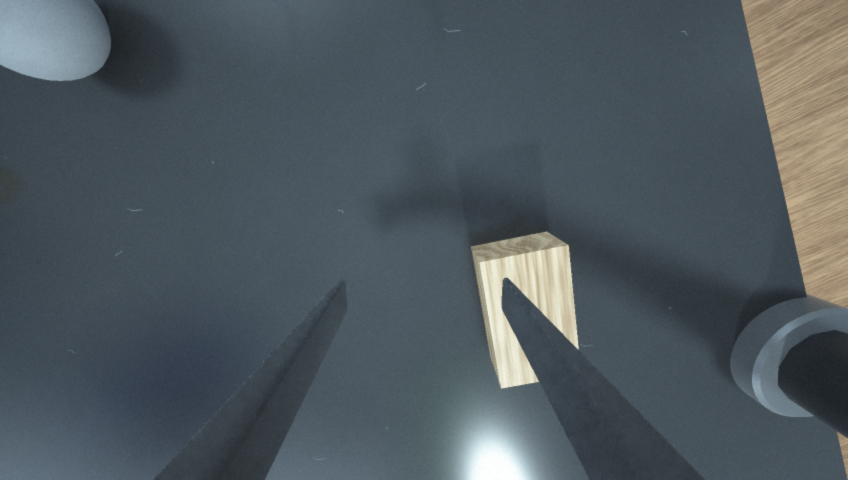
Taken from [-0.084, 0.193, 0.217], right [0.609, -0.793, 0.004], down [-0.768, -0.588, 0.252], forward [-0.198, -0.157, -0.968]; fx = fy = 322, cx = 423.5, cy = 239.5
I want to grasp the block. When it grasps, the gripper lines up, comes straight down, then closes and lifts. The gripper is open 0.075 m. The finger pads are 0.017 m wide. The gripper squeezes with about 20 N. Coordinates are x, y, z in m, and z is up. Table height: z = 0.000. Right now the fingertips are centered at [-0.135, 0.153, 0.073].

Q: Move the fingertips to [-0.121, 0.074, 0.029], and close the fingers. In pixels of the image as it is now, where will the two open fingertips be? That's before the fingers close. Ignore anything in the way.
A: [476, 318] and [592, 317]

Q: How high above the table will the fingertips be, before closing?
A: 0.029 m

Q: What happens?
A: It's held firmly, and lifts cleanly.
